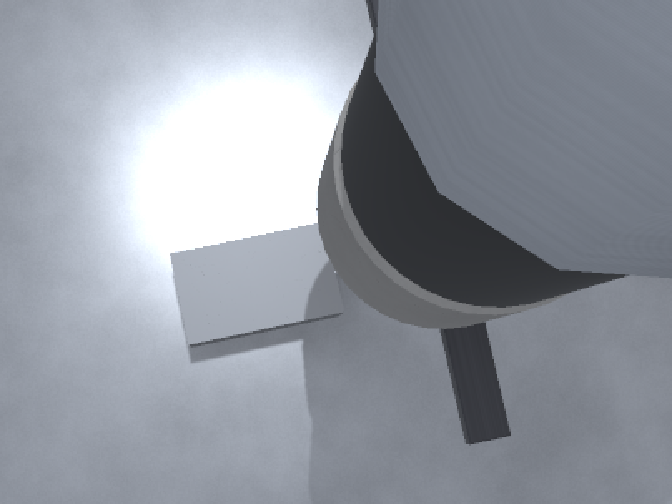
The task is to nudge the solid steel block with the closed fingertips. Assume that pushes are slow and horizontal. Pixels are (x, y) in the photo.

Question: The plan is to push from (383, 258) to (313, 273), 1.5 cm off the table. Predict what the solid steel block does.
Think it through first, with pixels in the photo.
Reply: In the photo, it goes mostly left.
The center of mass is at (256, 285).
The push's line passes through the center of mass.
Pushing left, through the center of mass, slides it with almost no turn.
Answer: It slides along with almost no turn.
